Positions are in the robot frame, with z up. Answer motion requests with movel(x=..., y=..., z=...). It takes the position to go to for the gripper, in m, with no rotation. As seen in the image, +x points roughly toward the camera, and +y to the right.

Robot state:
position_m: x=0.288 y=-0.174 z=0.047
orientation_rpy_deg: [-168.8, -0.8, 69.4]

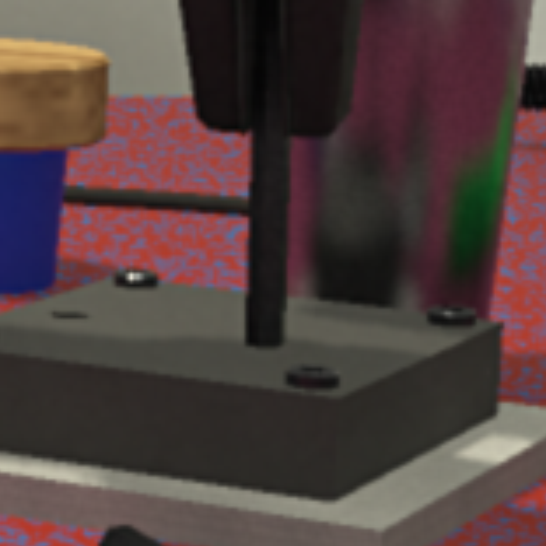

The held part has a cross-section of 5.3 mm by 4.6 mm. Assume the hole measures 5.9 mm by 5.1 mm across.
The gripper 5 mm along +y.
movel(x=0.288, y=-0.169, z=0.047)
